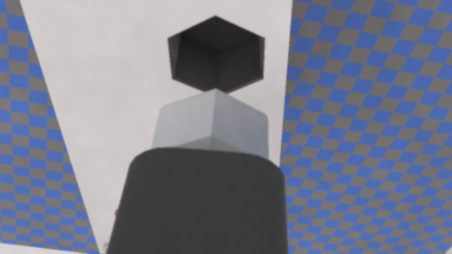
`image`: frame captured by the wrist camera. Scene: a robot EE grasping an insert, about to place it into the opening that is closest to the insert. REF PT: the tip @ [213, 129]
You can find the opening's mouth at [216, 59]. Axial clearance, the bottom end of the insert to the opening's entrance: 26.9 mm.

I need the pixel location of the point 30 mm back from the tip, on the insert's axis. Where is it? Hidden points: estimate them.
[201, 244]
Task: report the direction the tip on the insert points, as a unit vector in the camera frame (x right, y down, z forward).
[0.04, -0.57, 0.82]
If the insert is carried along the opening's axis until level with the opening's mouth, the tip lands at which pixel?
[216, 59]
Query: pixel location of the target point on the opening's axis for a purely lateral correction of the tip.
[213, 129]
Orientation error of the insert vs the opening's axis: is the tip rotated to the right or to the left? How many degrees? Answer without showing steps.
Right, 2°
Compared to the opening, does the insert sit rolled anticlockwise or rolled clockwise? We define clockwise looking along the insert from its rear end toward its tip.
Clockwise
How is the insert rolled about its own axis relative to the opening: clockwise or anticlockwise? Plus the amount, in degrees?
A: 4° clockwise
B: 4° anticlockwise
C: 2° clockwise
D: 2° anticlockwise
A
